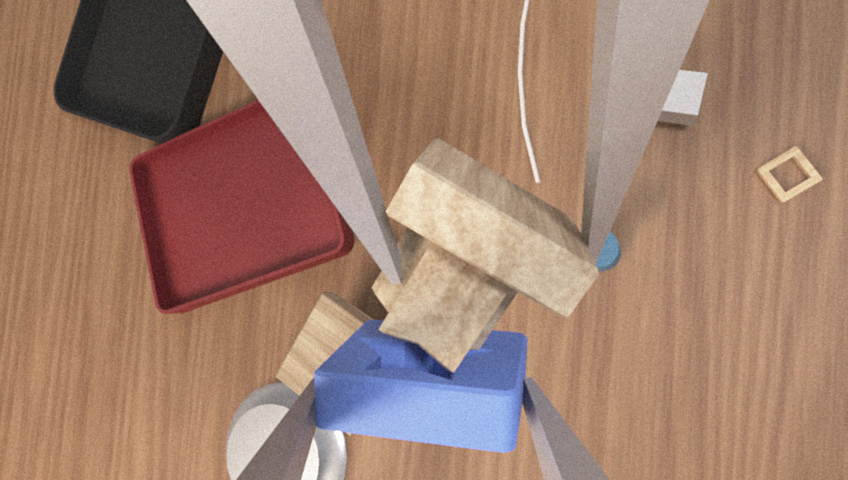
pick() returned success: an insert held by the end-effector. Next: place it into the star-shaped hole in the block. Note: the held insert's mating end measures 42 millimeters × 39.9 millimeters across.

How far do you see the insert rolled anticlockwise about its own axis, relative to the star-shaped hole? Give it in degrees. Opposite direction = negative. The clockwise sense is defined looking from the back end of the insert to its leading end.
7
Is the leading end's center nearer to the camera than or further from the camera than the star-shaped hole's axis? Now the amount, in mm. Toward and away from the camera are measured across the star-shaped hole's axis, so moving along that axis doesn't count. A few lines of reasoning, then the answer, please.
Leading end at (421, 329), star-shaped hole at (419, 351)
Gap along the axis ≈ 9.1 mm
Pushed straight in, it lands at (421, 356)
Its miss has a component of 4.2 px nearer to the camera
Scale that way ≈ 1.09 px/mm
Offset = 4.2 / 1.09 = 3.9 mm
=> nearer, 3.9 mm
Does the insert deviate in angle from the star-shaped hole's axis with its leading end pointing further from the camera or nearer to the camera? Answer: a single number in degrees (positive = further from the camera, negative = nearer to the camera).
9
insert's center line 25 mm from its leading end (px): (460, 268)
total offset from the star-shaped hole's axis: 3.9 mm
